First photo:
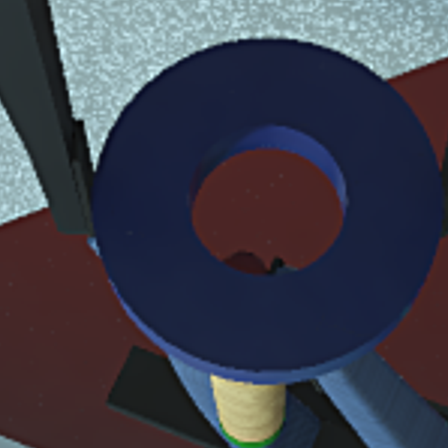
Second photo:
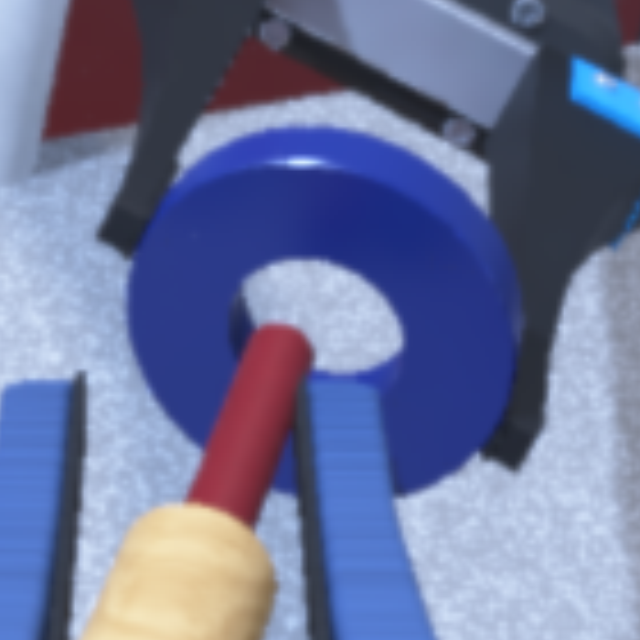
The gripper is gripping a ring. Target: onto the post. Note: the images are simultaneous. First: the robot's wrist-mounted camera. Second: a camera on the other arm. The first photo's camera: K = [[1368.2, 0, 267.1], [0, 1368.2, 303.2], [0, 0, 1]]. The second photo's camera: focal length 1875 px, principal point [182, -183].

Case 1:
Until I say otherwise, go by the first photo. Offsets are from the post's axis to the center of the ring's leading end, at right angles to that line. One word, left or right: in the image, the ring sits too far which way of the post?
right
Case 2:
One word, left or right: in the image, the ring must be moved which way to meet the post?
left
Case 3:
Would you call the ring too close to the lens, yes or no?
No
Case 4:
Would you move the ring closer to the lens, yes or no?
Yes
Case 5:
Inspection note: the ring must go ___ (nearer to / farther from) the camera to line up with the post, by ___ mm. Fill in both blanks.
Nearer to, 4.0 mm
